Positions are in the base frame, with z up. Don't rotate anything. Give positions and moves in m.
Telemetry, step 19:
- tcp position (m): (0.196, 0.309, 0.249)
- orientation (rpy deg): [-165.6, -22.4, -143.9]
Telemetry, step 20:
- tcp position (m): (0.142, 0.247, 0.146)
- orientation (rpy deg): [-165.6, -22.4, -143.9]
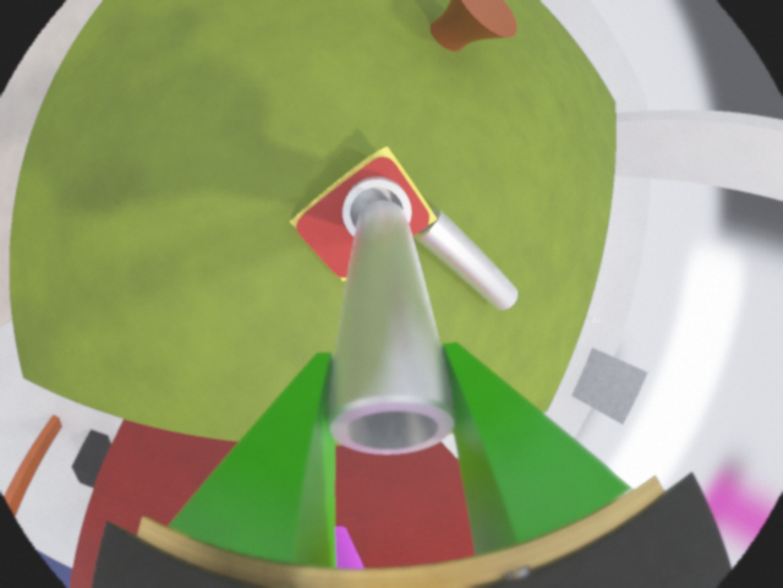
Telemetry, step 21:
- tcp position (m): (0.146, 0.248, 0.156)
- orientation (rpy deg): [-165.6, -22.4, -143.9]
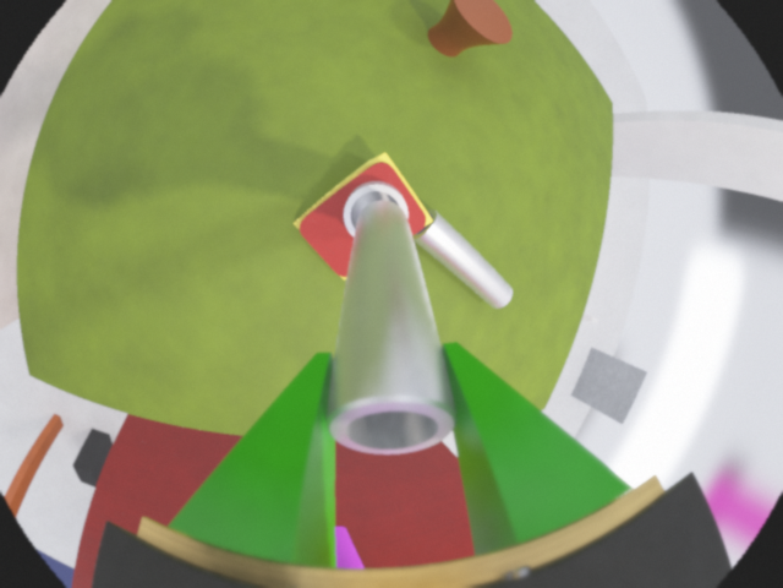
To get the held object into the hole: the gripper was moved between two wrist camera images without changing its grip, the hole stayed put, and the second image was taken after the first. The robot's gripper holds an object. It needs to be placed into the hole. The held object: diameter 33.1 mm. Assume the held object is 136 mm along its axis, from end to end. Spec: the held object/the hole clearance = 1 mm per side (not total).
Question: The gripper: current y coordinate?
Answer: 0.248

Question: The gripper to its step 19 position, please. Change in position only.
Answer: (0.050, 0.061, 0.093)

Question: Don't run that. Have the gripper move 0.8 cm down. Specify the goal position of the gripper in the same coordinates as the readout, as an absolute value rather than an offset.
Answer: (0.146, 0.248, 0.148)
